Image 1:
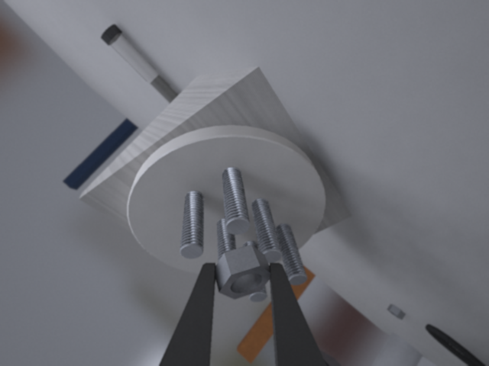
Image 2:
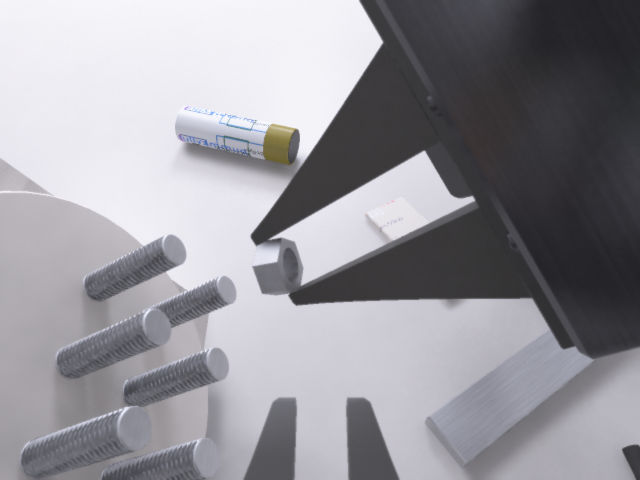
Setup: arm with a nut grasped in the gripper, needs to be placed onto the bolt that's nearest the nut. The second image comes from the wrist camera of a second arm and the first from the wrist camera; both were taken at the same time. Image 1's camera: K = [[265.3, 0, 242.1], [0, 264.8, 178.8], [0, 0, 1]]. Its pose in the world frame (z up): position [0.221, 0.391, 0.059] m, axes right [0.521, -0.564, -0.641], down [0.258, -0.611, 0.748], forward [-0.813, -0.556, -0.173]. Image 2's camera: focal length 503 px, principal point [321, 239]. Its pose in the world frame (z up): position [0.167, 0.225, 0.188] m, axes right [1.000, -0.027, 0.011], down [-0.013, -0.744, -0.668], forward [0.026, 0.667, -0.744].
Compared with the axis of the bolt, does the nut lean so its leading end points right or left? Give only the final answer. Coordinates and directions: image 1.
left
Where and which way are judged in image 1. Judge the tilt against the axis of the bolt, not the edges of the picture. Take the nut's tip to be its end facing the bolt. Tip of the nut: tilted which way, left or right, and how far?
11° to the left
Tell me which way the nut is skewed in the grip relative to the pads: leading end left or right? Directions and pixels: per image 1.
left
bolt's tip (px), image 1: [237, 227]
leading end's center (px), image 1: [239, 261]
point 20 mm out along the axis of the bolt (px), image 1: [243, 272]
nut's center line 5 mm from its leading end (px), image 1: [243, 274]
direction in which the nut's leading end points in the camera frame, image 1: [-0.30, -0.61, 0.73]
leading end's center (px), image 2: [266, 269]
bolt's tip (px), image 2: [227, 289]
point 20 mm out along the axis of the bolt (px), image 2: [278, 267]
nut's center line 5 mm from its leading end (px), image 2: [280, 266]
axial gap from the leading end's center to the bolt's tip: 15.9 mm
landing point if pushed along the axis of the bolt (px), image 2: [226, 286]
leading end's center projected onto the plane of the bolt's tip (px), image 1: [235, 226]
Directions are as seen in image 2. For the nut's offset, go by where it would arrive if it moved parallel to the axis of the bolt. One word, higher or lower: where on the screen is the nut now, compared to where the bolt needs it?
higher
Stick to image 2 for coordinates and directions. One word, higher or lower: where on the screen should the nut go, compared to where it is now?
lower
